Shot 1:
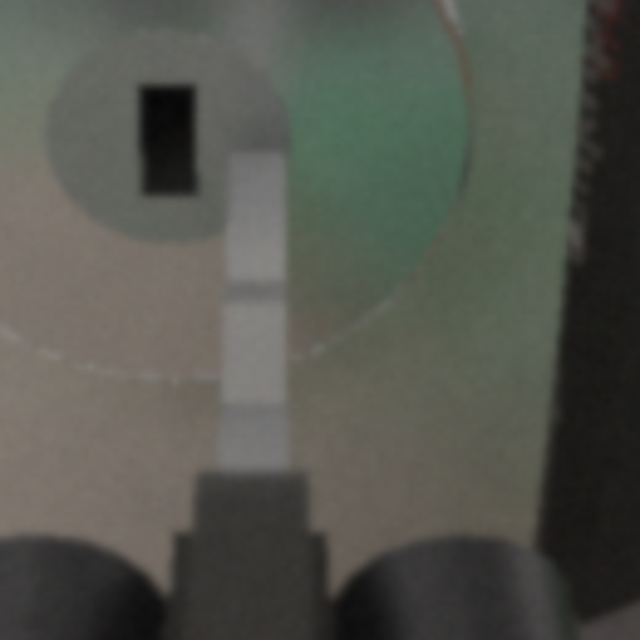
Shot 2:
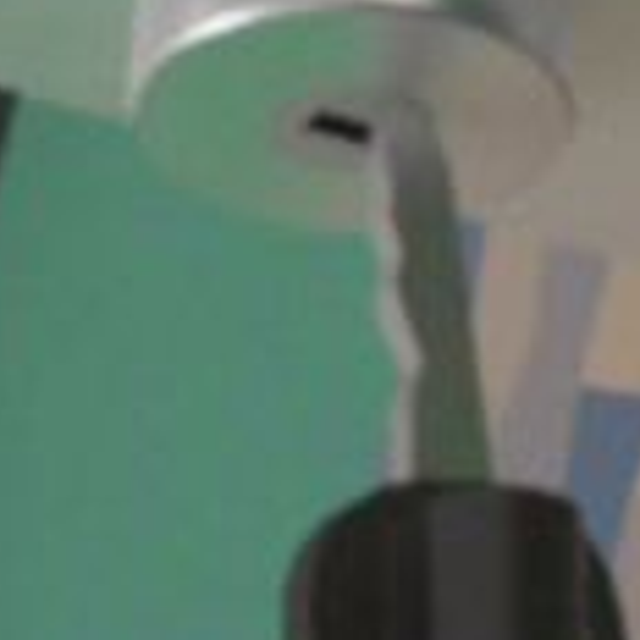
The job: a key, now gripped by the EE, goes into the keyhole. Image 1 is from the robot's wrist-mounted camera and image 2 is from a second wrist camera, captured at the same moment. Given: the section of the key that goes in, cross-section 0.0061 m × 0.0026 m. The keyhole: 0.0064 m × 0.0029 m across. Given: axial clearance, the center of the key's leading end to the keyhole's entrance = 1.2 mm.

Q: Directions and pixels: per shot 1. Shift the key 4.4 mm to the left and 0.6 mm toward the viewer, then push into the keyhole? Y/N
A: No. Swing the key's back end 8.4 degrees toward the viewer, pivoting on its tip. Then make that move, and guide it straight in.
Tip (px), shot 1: (257, 166)
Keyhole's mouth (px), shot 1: (168, 140)
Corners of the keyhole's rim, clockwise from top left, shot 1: (136, 83), (196, 83), (198, 196), (140, 196)
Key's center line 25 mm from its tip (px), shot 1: (251, 569)
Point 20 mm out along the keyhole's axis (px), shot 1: (143, 384)
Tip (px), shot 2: (394, 120)
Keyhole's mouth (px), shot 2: (351, 130)
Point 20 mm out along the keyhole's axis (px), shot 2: (344, 408)
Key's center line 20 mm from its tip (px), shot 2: (431, 412)
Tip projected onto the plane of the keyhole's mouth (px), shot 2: (394, 104)
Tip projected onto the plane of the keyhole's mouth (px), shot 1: (257, 154)
